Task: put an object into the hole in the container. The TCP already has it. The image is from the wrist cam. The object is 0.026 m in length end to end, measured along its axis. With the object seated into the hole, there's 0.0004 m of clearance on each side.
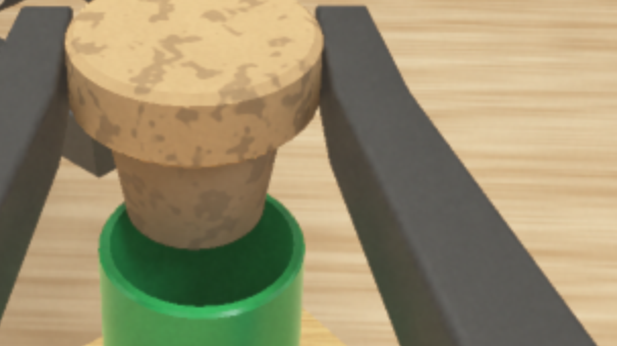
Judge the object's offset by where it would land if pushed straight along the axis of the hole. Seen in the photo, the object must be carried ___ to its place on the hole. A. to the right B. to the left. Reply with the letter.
A

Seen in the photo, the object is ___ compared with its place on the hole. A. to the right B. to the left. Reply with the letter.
B

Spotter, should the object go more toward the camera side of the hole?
Yes

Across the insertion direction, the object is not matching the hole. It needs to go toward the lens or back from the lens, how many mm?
Toward the lens, 7 mm.
